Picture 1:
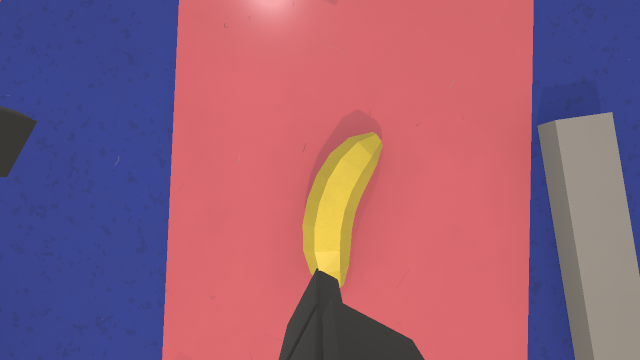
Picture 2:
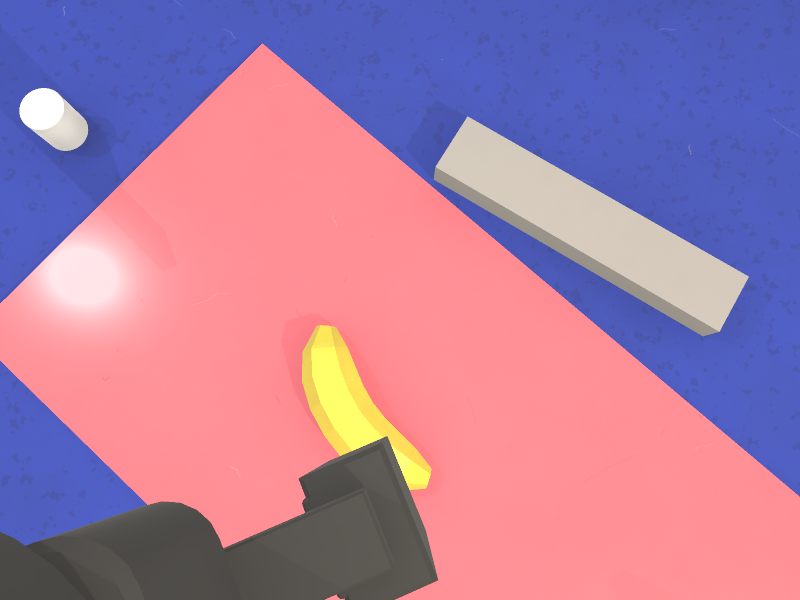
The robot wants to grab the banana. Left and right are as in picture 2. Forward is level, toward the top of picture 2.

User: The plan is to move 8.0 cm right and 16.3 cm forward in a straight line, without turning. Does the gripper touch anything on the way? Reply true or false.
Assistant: false
